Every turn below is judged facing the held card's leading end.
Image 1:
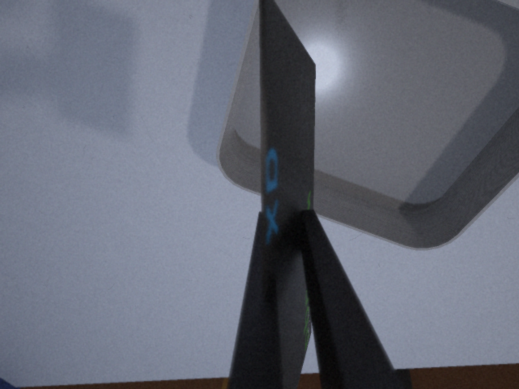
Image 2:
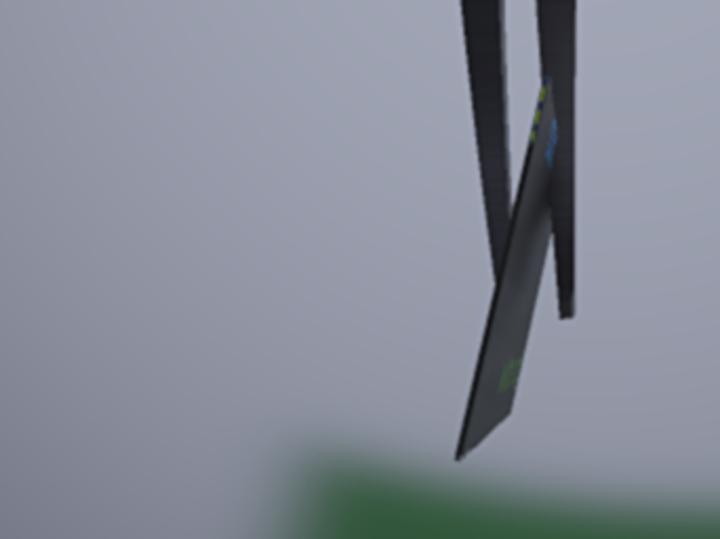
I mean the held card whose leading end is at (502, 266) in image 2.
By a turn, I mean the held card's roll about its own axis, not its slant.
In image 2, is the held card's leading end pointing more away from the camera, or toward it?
toward
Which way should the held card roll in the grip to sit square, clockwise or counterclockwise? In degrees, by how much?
16° counterclockwise
